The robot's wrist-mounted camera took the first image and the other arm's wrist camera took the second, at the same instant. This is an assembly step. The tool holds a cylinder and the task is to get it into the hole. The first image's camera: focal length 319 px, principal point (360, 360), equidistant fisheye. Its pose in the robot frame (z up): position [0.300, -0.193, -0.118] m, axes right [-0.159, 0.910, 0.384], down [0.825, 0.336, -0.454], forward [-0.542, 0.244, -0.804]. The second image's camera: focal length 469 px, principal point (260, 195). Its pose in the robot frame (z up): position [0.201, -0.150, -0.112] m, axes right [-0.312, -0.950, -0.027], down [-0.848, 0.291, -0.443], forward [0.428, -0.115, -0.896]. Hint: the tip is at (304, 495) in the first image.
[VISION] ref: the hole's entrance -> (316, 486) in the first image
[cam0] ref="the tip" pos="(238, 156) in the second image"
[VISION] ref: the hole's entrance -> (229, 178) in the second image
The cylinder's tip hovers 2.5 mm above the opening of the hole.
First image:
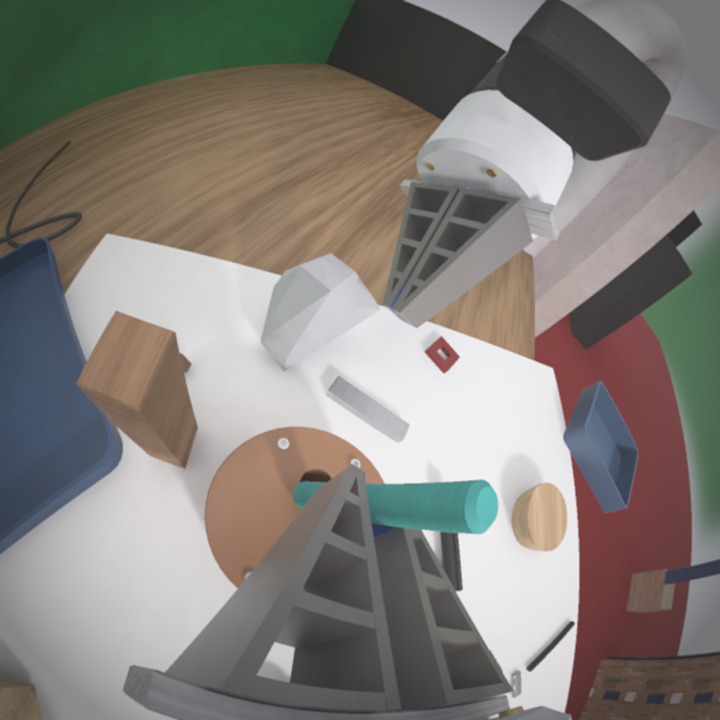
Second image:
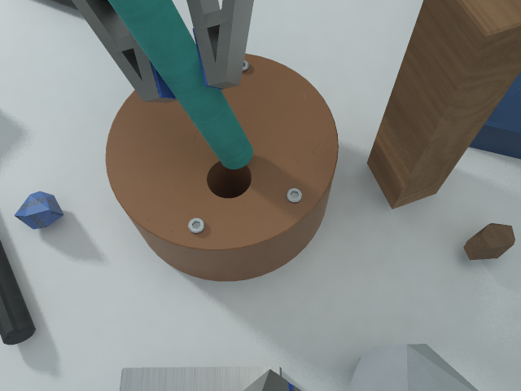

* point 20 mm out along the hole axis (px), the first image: (331, 480)
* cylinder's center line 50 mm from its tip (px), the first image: (379, 503)
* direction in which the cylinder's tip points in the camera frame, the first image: [-0.57, 0.30, 0.76]
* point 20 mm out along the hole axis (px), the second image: (223, 146)
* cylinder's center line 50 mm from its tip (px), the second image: (176, 57)
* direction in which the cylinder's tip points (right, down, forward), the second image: [0.27, 0.43, 0.86]
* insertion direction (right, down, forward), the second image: [0.03, 0.44, 0.90]
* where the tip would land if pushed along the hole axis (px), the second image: (238, 160)
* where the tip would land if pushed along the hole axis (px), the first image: (302, 495)

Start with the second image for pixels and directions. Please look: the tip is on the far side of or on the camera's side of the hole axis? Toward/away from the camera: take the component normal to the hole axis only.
far side

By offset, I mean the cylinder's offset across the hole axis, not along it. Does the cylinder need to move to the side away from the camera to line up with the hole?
No

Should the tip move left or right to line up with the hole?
left

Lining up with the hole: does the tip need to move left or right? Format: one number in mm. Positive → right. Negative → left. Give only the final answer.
-4

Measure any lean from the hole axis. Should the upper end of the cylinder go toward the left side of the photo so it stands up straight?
No

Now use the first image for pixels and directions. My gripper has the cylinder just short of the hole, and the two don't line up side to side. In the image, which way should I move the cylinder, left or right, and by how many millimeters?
Right, 6 mm

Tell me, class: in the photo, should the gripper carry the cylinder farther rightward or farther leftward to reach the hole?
It should carry it farther rightward.
